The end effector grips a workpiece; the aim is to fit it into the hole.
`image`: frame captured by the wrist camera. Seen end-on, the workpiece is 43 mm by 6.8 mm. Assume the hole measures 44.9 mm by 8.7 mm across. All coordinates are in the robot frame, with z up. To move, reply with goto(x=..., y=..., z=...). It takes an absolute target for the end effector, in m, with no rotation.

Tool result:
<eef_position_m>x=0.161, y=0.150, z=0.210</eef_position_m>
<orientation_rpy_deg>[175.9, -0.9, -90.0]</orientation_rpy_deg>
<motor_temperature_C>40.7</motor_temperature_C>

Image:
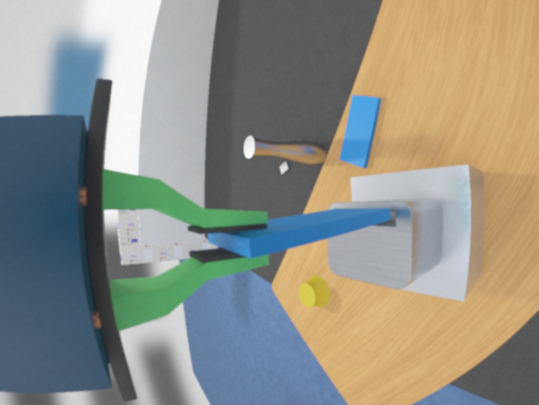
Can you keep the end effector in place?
goto(x=0.161, y=0.150, z=0.210)
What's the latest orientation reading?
[175.9, -0.9, -90.0]
